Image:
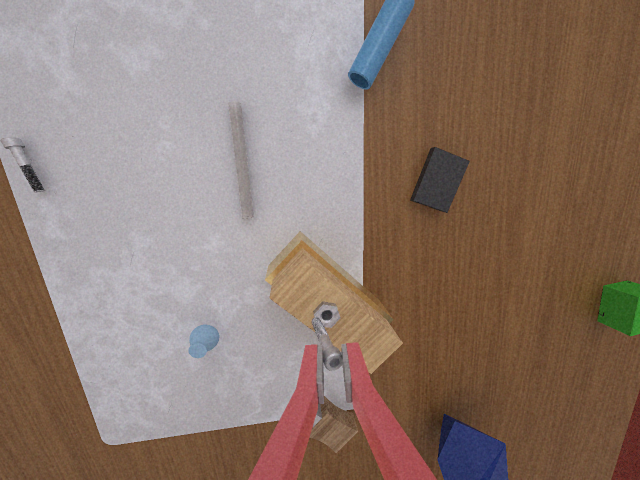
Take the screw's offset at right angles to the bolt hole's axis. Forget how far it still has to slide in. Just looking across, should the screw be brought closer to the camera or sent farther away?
farther away

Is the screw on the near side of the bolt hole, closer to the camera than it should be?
Yes

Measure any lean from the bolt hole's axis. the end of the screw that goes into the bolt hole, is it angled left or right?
left

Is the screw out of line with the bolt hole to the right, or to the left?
left
